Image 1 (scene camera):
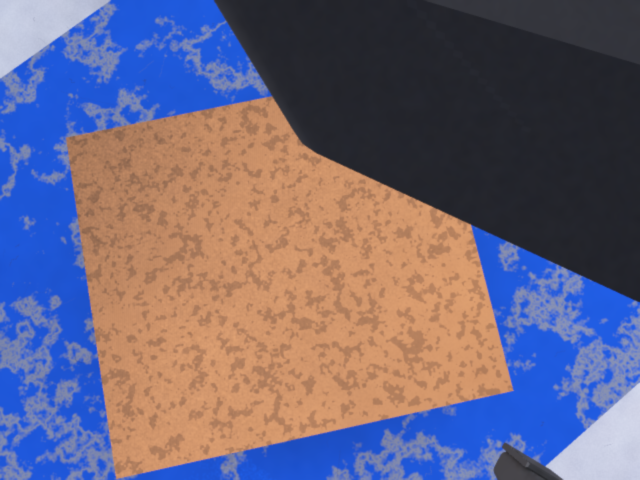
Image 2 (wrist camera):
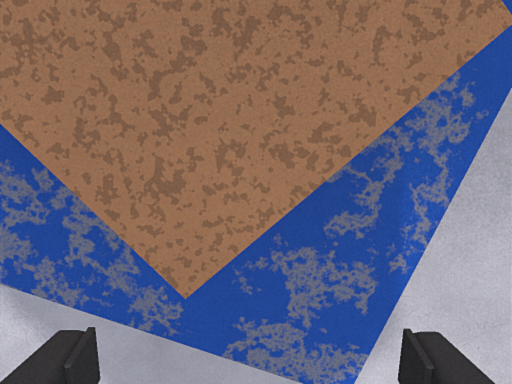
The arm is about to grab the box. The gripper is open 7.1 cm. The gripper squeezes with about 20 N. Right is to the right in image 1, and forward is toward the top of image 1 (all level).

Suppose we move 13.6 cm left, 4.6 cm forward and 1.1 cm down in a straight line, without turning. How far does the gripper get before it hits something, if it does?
All the way
